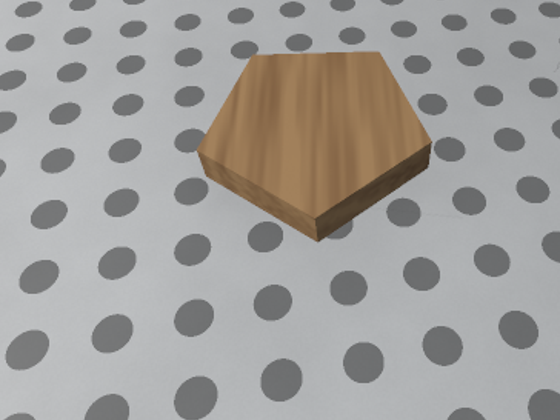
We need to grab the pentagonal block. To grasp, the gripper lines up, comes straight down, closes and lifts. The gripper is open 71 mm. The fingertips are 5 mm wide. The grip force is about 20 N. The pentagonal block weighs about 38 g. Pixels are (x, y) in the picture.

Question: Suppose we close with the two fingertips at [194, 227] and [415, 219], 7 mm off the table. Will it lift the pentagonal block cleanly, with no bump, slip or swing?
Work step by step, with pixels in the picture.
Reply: Way in: clear.
The fingers overlap it by 8 mm from their tips.
They only catch its edge, so the first finger pushes it aside.
Answer: No
